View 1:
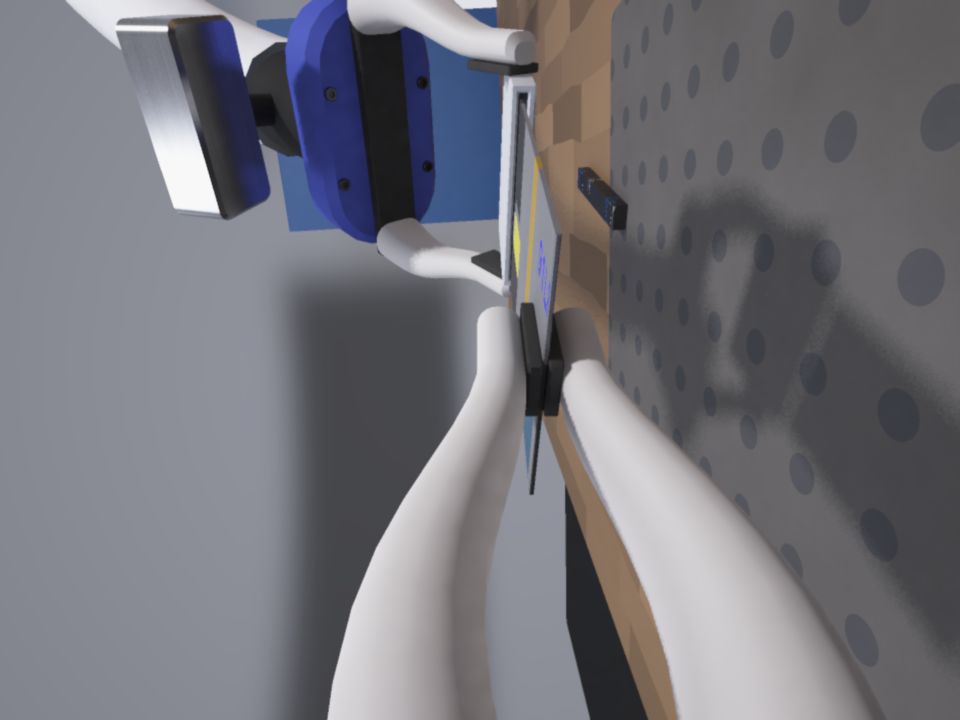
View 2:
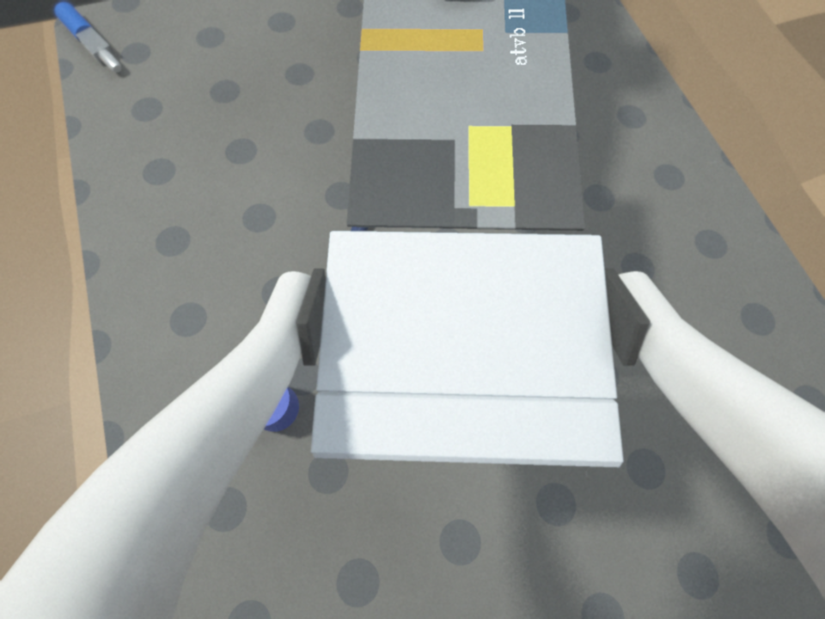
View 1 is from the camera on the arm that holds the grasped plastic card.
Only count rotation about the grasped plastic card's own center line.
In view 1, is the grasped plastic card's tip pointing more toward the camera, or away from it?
Away
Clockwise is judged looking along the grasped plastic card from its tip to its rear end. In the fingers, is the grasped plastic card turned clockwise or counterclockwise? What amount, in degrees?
0°
